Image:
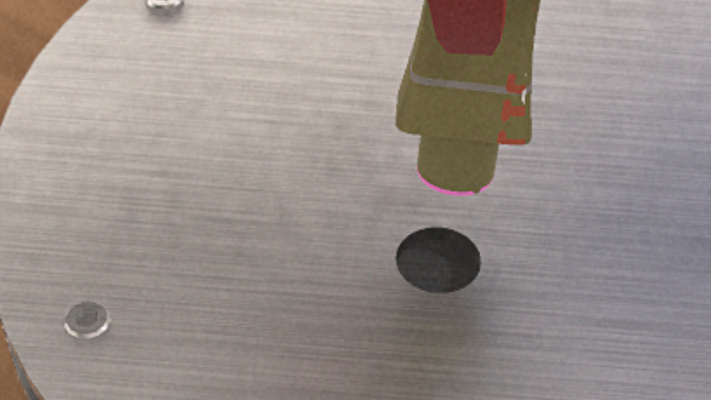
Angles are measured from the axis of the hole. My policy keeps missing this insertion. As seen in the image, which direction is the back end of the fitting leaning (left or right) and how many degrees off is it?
Right, 1.9 degrees
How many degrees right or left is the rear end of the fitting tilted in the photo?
1.9° right.
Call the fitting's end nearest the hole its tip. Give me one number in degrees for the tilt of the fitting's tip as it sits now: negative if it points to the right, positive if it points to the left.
+1.9°
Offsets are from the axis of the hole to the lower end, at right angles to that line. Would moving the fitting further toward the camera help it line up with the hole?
Yes
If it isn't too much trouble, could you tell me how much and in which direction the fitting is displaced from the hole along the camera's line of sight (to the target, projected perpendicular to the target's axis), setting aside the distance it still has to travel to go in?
3.1 mm away from the camera
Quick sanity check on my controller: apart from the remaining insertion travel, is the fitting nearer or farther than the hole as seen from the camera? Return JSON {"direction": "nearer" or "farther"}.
{"direction": "farther"}
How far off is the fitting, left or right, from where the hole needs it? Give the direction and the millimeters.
0.7 mm right
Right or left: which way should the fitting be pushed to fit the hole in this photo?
It should be pushed to the left.
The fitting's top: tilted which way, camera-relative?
Away from the camera.
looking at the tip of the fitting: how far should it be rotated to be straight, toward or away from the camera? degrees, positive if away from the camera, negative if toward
+12.1°
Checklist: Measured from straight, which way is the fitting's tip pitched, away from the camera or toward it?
The tip is pitched 12.1° toward the camera.
